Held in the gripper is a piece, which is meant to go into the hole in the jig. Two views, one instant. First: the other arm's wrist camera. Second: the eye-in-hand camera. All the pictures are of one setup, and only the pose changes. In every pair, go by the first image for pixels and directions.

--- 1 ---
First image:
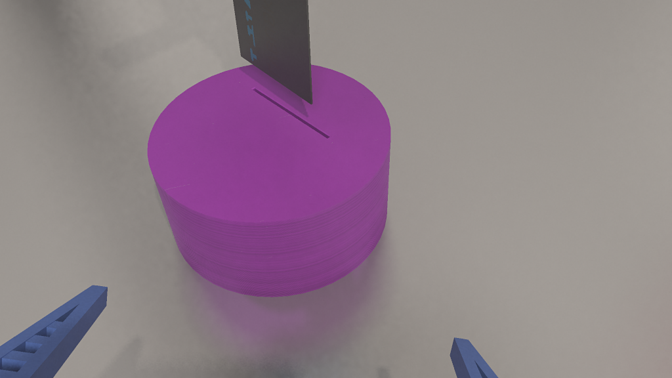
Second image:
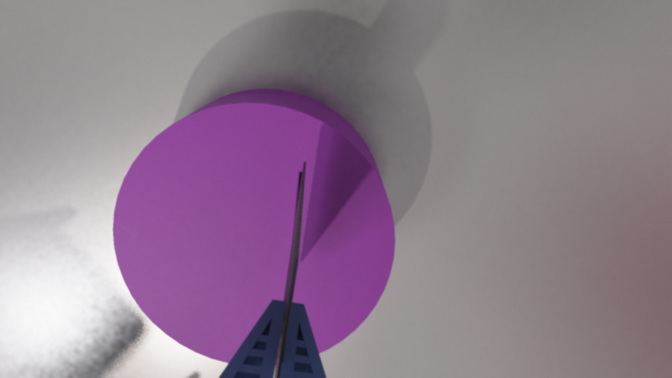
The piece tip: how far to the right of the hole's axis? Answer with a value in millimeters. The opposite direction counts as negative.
-5

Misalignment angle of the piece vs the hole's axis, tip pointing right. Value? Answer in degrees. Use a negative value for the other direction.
-1

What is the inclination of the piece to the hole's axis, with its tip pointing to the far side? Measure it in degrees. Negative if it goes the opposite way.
-1

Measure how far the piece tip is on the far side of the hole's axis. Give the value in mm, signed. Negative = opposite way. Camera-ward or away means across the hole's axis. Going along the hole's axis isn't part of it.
7

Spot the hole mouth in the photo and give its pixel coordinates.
[289, 111]

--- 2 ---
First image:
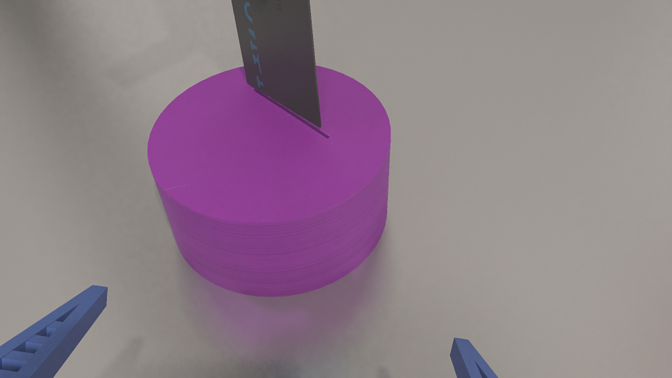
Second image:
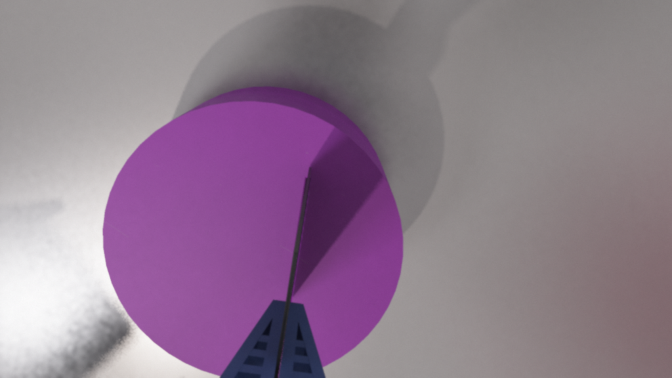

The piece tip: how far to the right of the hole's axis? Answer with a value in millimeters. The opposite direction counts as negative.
-3

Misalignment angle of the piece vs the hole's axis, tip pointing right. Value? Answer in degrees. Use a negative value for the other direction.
1

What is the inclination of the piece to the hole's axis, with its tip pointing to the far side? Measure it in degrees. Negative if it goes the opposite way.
-1

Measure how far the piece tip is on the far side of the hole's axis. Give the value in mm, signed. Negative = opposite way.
4

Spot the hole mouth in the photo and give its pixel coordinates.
[289, 111]

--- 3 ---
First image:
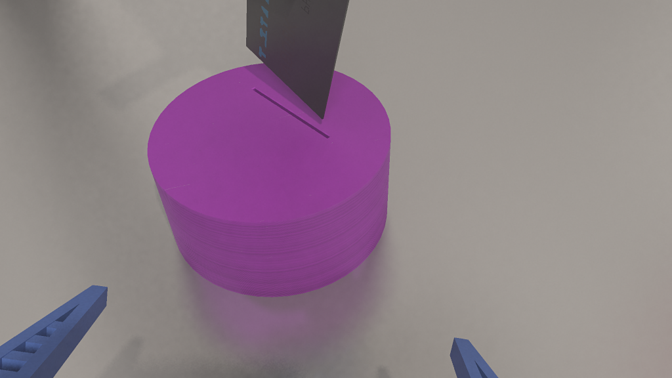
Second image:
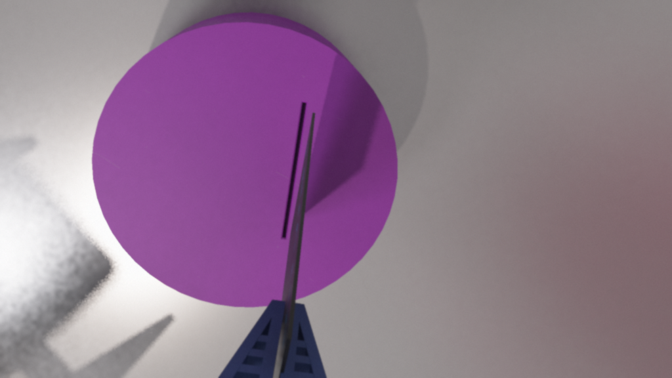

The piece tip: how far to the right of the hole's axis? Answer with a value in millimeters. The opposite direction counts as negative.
-1

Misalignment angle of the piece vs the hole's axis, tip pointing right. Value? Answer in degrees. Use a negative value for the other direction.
-8

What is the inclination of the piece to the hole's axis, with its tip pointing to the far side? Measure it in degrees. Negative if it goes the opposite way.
17

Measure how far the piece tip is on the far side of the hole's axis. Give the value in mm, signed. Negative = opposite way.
4

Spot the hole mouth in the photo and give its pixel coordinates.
[289, 111]

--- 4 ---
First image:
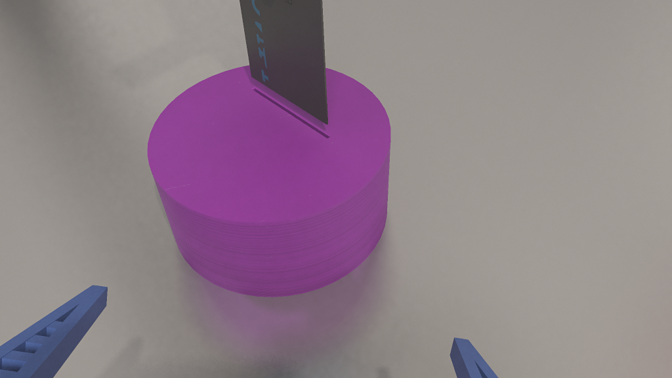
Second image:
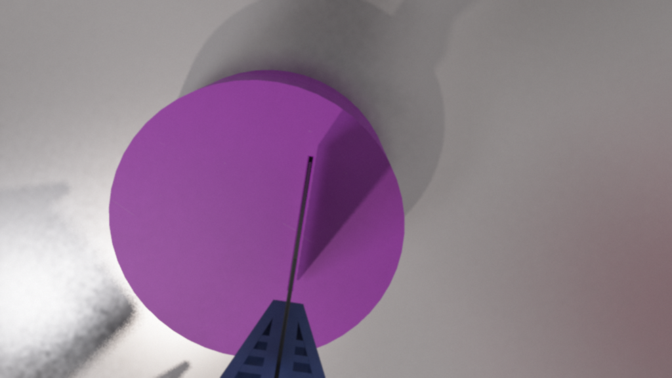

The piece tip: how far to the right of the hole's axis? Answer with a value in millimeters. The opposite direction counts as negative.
0

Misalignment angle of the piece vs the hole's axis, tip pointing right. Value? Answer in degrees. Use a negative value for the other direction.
0

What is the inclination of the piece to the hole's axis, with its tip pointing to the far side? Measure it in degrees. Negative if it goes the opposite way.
0

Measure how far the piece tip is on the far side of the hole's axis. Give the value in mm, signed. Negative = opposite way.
0

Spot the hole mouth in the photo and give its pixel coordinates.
[289, 111]

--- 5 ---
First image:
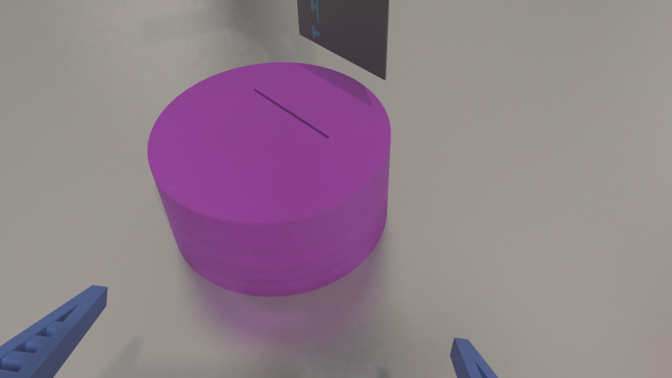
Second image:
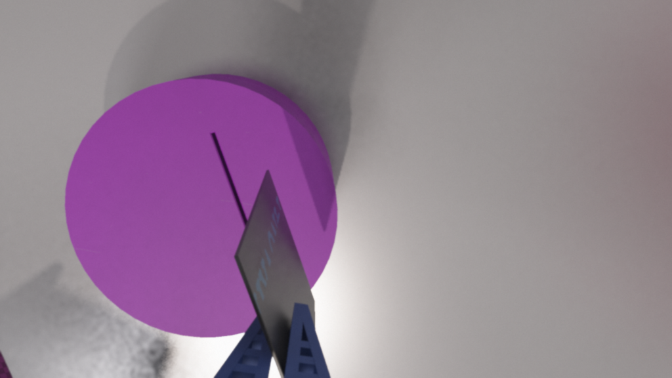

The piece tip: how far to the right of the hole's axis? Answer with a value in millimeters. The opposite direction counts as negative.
26

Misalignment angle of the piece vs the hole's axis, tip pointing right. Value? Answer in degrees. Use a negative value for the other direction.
0

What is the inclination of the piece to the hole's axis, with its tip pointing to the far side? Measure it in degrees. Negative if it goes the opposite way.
0

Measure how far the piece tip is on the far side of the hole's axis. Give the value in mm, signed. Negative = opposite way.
1

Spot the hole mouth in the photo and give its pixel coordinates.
[289, 111]
